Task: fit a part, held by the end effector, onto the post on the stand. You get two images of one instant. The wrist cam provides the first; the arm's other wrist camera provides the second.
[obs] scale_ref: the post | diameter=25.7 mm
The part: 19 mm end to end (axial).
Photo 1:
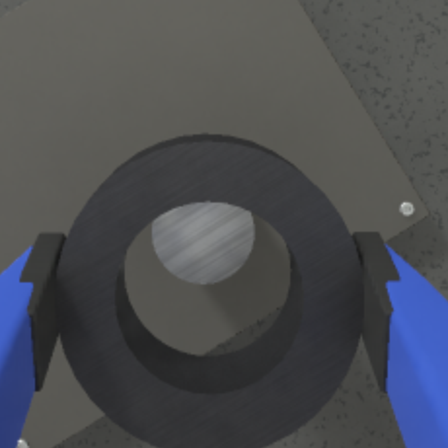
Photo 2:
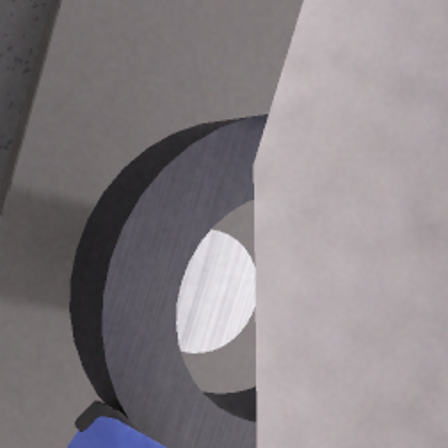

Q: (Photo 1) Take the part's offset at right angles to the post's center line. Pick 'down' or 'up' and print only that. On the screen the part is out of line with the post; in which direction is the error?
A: down
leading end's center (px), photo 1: (207, 270)
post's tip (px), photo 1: (203, 231)
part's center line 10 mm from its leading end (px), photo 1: (208, 284)
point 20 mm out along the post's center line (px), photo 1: (205, 249)
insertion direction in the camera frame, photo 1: [0.00, 0.07, 1.00]
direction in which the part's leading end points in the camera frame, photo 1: [0.02, 0.05, 1.00]
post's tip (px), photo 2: (201, 292)
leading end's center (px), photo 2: (231, 293)
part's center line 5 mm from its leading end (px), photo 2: (244, 297)
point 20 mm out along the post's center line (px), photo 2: (245, 309)
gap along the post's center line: 20.5 mm
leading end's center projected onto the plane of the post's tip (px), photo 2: (186, 277)
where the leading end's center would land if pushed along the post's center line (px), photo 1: (204, 250)
